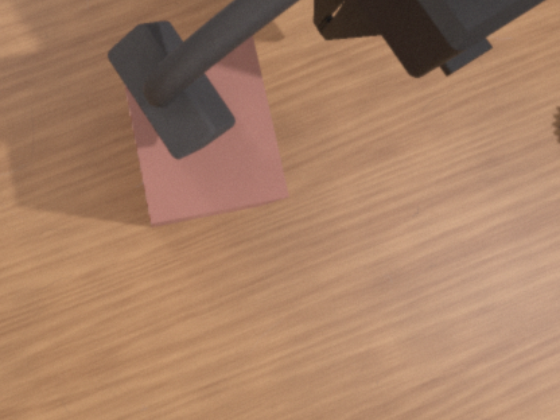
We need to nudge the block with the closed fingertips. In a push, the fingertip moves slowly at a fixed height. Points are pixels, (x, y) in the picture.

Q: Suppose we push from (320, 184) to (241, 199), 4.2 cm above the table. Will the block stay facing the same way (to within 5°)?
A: No.
